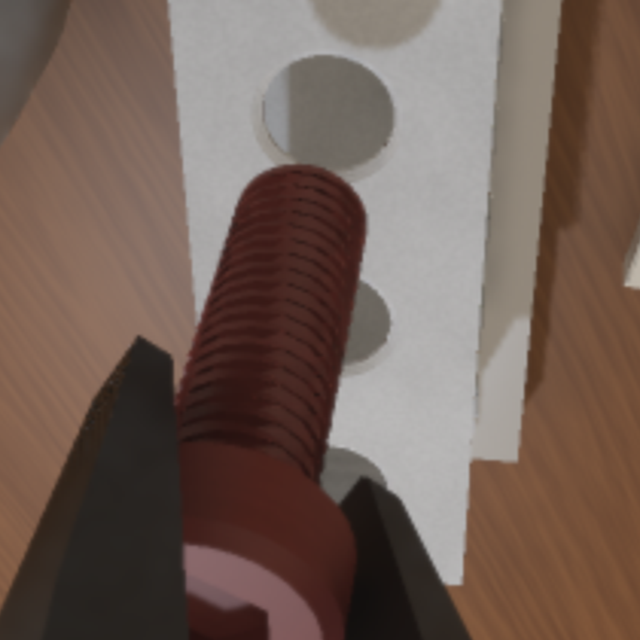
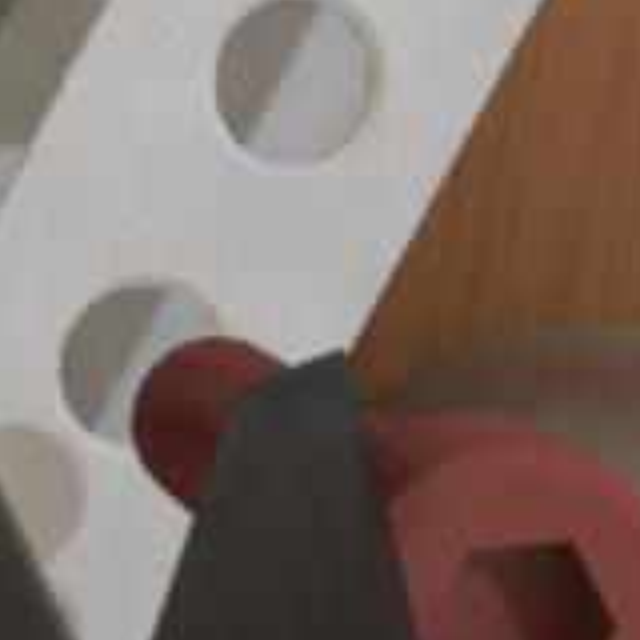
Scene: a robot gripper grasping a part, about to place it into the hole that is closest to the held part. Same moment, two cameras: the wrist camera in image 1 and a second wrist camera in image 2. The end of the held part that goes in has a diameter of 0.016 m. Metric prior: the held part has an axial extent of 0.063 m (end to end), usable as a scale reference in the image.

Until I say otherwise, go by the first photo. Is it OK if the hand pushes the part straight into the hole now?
Yes. It's lined up and straight, so push it straight in.
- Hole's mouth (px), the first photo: (326, 119)
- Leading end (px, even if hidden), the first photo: (301, 218)
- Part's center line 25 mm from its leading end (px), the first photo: (267, 353)
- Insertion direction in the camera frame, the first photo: [0.19, -0.66, 0.73]
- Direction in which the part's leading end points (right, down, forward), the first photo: [0.19, -0.66, 0.73]
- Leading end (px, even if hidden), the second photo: (210, 418)
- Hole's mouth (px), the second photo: (142, 369)
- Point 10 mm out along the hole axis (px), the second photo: (171, 390)
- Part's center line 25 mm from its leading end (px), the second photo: (305, 487)
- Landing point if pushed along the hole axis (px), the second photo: (142, 369)
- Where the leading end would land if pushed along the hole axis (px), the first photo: (326, 119)
